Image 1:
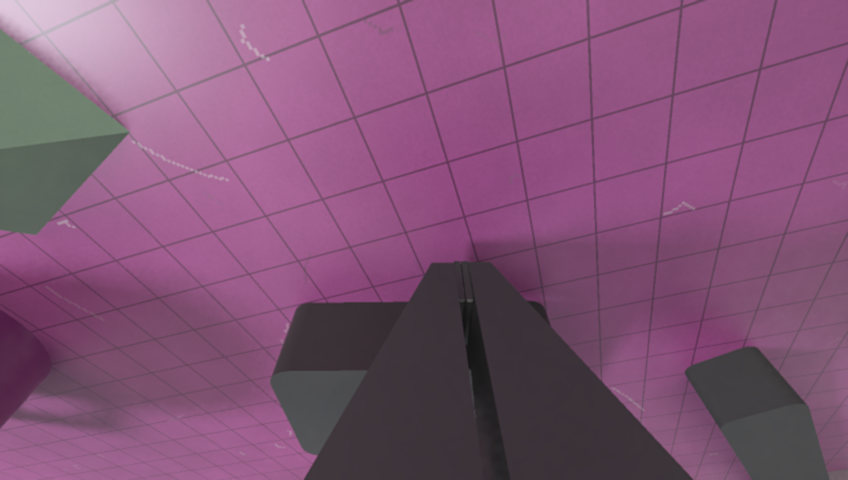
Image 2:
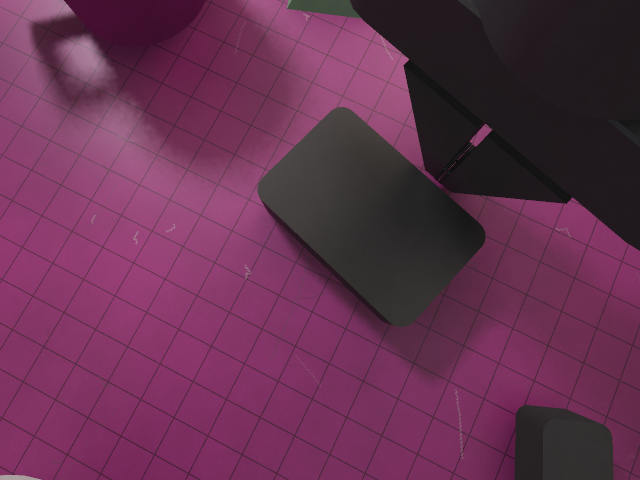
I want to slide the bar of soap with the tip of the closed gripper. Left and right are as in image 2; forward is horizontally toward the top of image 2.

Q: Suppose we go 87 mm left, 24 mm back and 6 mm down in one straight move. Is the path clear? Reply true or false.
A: false
